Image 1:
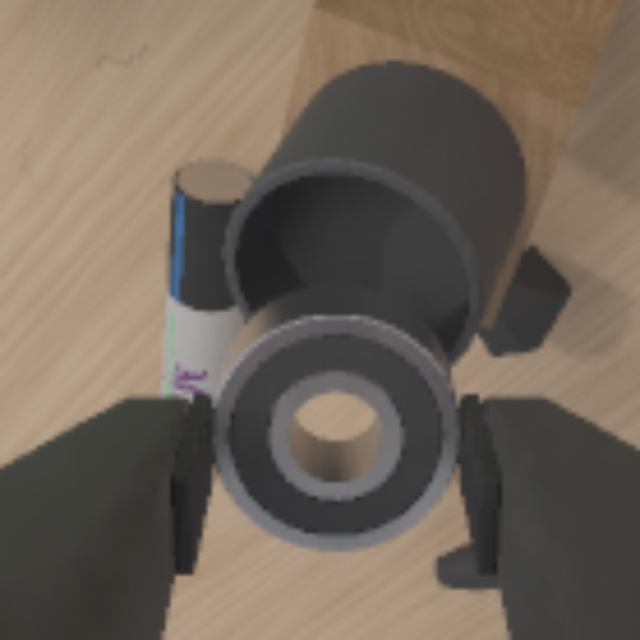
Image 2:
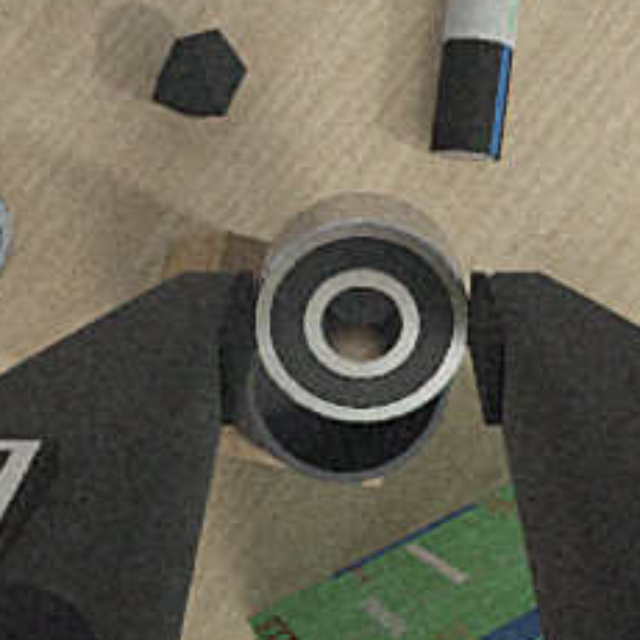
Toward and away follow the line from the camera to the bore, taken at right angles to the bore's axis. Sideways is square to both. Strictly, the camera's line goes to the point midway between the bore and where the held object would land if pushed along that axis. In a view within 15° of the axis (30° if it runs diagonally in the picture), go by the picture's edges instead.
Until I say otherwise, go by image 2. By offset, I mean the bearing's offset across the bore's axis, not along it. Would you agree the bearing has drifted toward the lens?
Yes
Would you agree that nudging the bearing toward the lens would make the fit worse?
Yes
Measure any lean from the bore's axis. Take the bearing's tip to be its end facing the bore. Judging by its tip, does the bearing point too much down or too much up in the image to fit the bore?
up
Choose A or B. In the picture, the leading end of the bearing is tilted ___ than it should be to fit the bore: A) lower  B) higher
B
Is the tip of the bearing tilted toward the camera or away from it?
away
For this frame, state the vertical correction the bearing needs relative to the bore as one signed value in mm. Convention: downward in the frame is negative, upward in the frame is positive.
-11.1 mm
